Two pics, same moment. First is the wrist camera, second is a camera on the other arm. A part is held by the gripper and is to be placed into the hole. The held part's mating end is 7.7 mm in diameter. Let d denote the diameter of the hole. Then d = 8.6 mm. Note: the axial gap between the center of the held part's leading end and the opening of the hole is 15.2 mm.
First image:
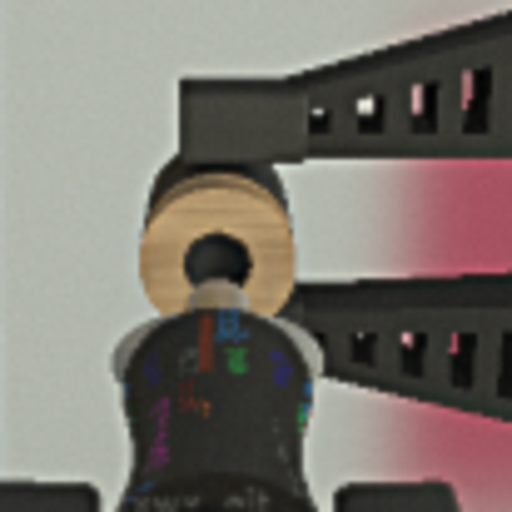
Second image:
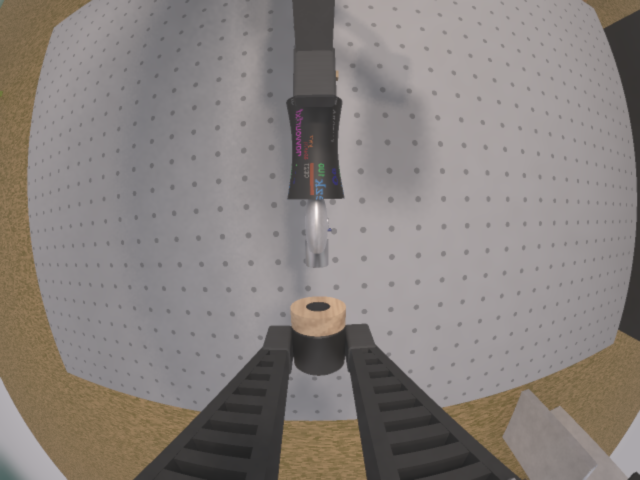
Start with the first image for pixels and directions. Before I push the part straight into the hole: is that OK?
Yes. It's lined up and straight, so push it straight in.

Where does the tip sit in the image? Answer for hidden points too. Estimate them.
(217, 310)

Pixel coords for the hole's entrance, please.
(217, 264)

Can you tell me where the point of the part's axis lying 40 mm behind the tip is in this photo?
(217, 485)

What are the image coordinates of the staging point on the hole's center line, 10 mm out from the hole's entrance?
(217, 294)

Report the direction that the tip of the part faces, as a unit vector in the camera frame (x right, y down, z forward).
[0.02, -0.19, 0.98]

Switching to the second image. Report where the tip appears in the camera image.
(317, 264)

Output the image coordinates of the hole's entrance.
(318, 306)

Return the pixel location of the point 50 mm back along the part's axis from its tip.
(314, 115)

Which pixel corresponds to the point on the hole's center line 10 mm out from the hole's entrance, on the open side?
(317, 279)

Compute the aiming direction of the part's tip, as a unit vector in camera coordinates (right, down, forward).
[0.02, 0.99, 0.17]

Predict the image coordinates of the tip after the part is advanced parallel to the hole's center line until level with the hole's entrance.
(318, 306)

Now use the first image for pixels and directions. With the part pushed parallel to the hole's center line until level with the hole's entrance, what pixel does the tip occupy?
(217, 264)
